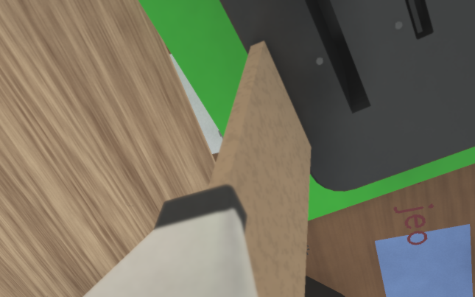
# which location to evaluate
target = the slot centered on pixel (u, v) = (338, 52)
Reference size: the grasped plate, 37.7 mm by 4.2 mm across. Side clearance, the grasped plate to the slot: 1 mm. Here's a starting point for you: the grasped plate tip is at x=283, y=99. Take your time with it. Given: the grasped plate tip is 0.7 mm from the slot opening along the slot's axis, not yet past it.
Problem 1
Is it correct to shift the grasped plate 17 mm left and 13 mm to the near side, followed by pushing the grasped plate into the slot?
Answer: Not yet. That move goes the wrong way. Swing the grasped plate's rear end 2 degrees right and 2 degrees to the near side, pivoting on its tip. Turn it 3 degrees counterclockwise, as seen from its rear end. Move the grasped plate 17 mm right and 13 mm to the near side. Then slide it straight in.
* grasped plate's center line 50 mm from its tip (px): x=268, y=203
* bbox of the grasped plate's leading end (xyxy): [250, 40, 311, 150]
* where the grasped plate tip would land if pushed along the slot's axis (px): x=283, y=98
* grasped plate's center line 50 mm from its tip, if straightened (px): x=276, y=195
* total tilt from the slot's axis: 3 degrees
